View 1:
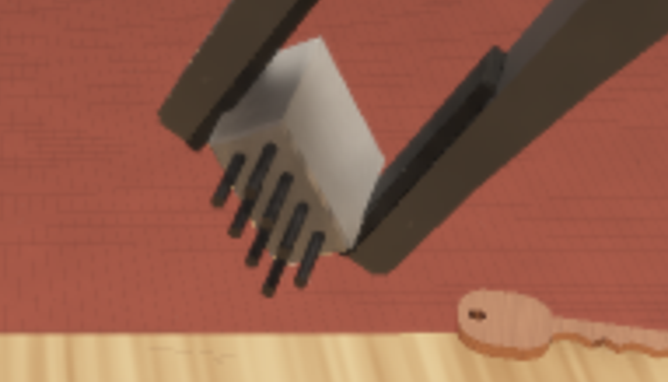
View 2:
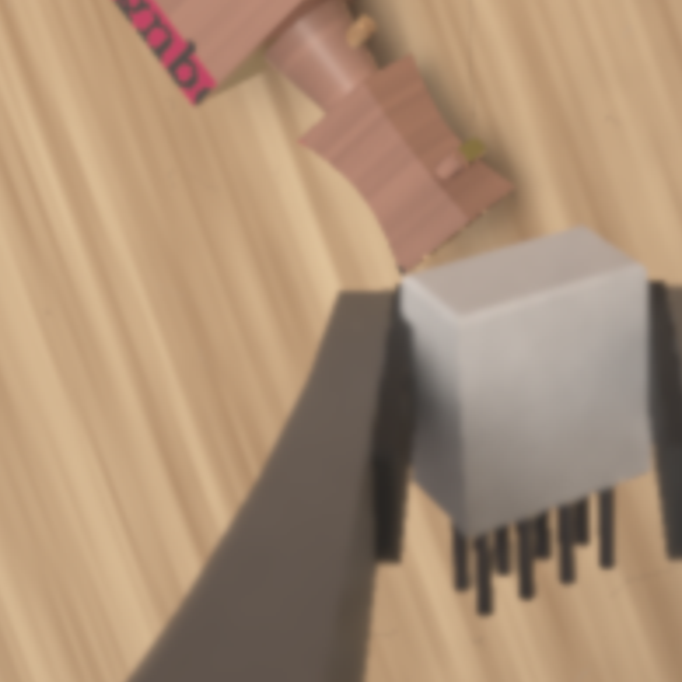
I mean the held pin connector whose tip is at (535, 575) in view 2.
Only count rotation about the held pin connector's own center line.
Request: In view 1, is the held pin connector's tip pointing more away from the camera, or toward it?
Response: toward
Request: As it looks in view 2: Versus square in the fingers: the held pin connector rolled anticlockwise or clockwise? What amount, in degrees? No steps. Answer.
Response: 30° anticlockwise
